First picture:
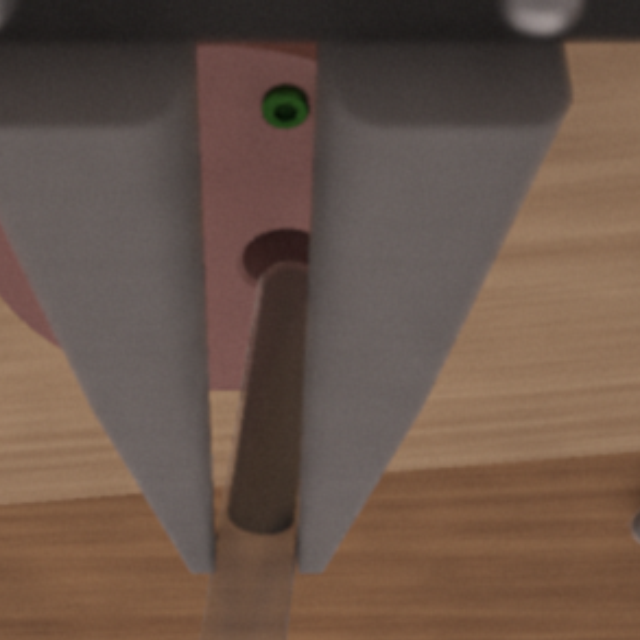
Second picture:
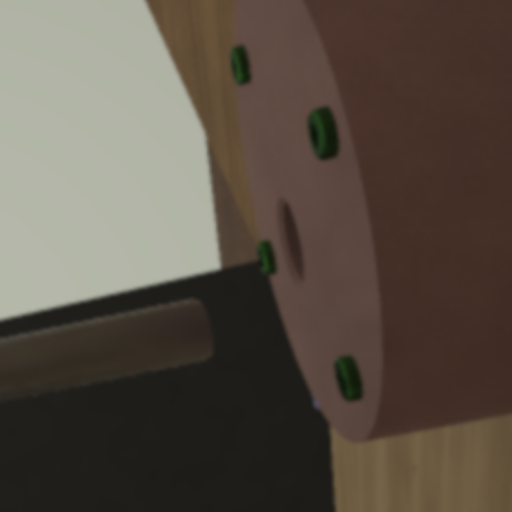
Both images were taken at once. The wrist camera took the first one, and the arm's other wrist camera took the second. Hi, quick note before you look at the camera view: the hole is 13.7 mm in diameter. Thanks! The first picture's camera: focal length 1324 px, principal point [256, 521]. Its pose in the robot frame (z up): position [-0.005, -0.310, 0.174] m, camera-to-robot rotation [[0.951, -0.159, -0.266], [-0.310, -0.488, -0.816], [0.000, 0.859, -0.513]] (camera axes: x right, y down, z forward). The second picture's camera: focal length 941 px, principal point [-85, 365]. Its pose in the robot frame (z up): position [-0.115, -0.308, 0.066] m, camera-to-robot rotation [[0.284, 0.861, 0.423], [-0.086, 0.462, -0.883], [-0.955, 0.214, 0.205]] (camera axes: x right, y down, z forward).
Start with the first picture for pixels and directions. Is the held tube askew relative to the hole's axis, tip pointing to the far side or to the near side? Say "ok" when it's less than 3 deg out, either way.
far side
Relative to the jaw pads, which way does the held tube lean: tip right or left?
right
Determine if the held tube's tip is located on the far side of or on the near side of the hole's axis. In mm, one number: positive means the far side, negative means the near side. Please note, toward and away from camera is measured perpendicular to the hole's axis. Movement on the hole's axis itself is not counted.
-15
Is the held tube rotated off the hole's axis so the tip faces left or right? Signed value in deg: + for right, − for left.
6
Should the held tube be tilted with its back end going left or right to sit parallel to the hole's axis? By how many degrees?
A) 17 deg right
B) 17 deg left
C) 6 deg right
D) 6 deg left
C
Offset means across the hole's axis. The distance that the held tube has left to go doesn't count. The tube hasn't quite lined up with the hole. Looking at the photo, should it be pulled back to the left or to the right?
It should be pulled back to the left.
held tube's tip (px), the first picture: [293, 285]
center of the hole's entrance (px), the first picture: [286, 263]
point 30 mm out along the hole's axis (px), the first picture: [288, 421]
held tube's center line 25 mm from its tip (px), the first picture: [274, 420]
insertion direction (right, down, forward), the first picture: [0.00, -0.86, 0.51]
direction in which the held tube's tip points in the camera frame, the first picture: [0.11, -0.80, 0.59]
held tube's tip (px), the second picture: [203, 328]
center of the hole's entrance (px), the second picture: [290, 242]
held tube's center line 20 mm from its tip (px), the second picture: [78, 354]
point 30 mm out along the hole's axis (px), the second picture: [109, 284]
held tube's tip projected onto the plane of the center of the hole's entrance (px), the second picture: [318, 303]
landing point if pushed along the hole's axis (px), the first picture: [291, 193]
